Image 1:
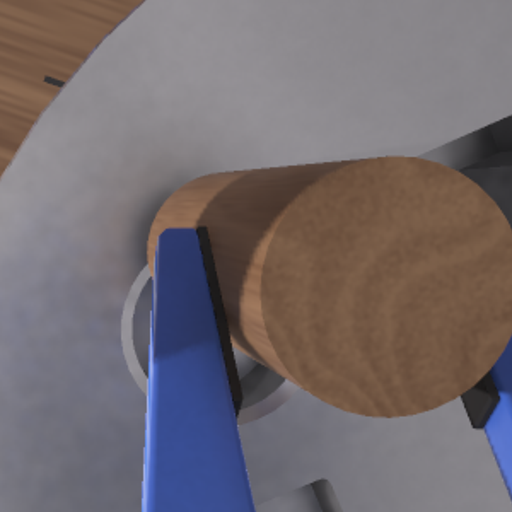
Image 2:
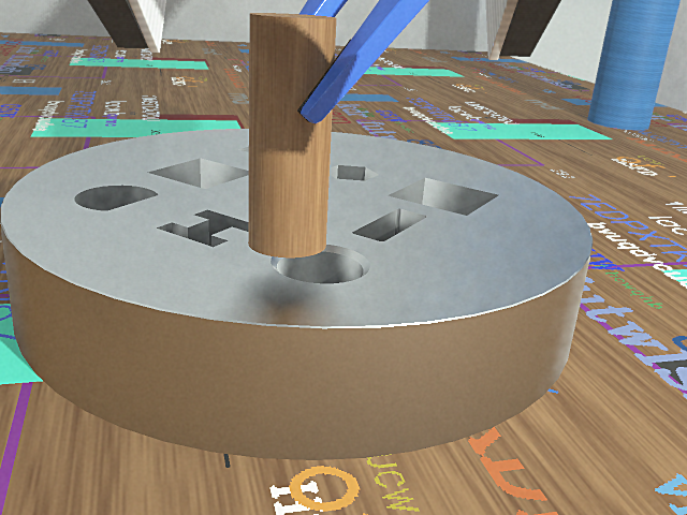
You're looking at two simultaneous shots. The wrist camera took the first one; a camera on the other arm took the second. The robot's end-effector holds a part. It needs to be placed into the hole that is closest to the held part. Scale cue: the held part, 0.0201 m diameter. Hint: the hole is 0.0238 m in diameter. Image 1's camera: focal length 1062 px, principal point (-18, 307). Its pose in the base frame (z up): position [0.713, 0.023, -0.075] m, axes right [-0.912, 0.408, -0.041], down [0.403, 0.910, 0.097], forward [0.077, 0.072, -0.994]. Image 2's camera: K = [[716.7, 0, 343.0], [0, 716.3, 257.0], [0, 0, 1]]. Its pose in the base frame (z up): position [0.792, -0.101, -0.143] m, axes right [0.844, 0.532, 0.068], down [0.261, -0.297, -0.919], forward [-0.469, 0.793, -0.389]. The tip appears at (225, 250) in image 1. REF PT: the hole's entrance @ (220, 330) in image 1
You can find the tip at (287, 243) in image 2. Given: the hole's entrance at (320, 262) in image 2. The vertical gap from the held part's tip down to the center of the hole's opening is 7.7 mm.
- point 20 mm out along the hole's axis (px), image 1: (250, 350)
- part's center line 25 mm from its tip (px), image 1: (278, 262)
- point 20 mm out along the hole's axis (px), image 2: (324, 192)
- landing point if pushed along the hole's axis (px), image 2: (286, 270)
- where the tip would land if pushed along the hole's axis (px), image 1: (214, 248)

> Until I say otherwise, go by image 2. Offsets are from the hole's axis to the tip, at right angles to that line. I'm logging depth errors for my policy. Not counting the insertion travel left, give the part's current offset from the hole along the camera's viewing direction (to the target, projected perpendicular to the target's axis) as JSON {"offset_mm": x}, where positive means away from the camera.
{"offset_mm": -6.8}

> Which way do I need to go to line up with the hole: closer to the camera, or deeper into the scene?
Deeper into the scene.

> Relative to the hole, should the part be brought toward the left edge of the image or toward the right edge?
It should be brought toward the right edge.

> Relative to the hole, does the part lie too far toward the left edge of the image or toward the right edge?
It lies too far toward the left edge.

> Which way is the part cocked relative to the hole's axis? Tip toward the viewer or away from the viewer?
toward

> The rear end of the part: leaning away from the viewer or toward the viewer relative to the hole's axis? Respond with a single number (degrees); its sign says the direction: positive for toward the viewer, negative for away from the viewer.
-2

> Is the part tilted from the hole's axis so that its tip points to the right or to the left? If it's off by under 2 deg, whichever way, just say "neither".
neither

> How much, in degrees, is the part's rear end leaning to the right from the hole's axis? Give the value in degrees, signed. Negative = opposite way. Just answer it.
-1
